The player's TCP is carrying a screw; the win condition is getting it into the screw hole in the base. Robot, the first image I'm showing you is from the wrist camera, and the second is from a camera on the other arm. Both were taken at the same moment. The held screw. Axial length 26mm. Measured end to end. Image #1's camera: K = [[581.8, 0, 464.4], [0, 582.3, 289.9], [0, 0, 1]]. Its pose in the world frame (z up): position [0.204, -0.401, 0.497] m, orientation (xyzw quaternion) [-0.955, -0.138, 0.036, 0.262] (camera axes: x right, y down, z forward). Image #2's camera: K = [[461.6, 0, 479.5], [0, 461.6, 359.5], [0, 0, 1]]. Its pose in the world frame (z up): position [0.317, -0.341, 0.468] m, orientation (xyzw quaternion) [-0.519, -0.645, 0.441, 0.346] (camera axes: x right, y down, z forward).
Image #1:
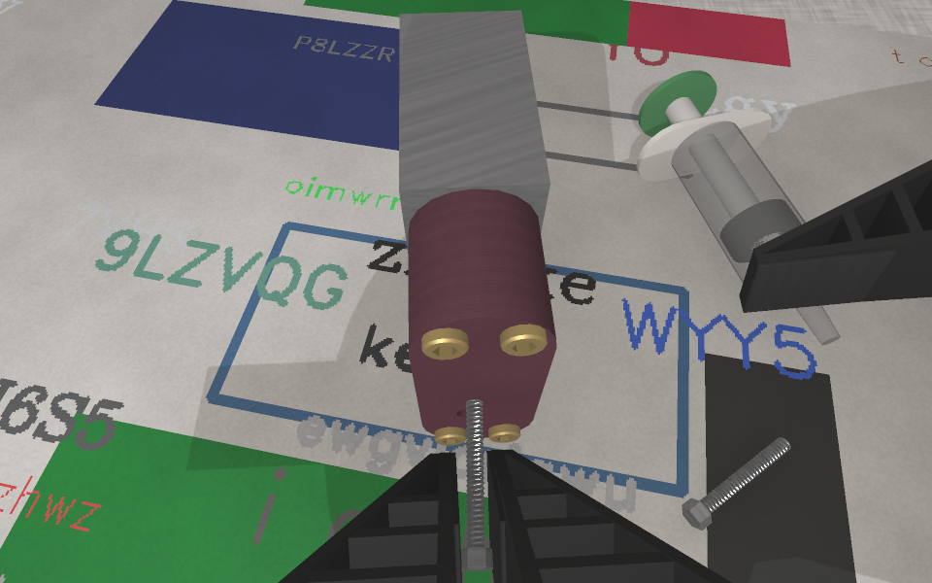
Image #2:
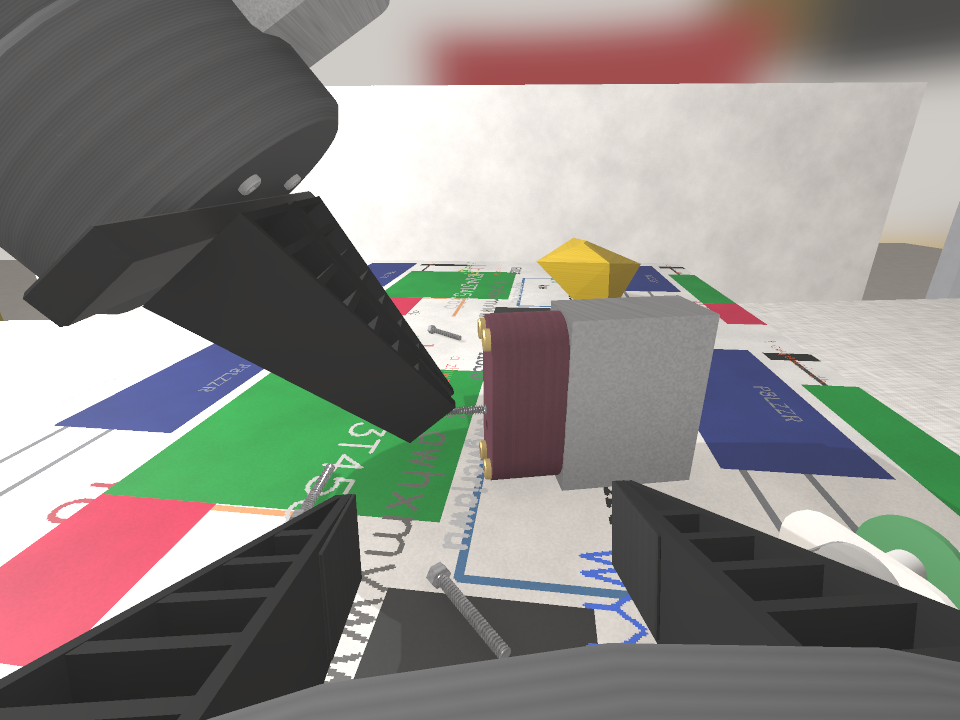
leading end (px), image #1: (474, 401)
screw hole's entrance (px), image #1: (468, 413)
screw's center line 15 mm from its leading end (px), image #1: (475, 493)
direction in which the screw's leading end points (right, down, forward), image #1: [0.00, -0.86, 0.51]
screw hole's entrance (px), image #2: (487, 426)
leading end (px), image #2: (486, 409)
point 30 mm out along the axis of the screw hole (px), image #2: (388, 433)
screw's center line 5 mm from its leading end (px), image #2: (470, 410)
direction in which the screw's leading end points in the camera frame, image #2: [1.00, -0.04, 0.06]
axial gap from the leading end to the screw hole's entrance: 0 mm
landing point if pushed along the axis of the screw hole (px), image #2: (487, 409)
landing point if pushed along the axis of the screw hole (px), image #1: (474, 400)
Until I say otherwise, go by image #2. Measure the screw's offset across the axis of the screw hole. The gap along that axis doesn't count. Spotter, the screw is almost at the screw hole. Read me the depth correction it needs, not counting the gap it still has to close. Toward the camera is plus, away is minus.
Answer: -4 mm
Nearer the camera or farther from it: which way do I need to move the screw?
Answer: Farther from it.
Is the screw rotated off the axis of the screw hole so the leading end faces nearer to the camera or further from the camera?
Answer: nearer
